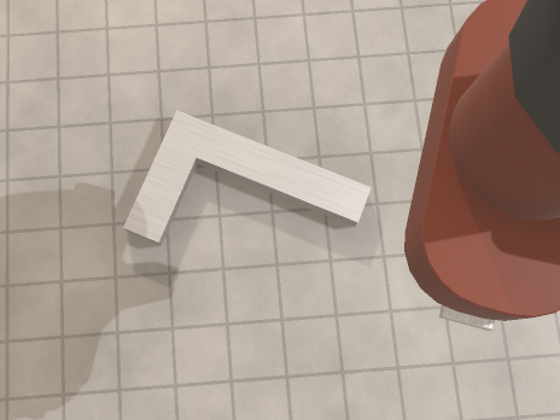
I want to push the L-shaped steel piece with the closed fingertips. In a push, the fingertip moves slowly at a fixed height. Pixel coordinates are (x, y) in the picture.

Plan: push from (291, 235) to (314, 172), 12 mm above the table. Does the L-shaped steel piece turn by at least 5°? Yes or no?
Yes

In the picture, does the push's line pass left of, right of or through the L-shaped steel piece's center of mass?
Right of it

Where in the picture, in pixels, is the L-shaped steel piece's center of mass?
(233, 176)

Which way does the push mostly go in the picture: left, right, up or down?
up
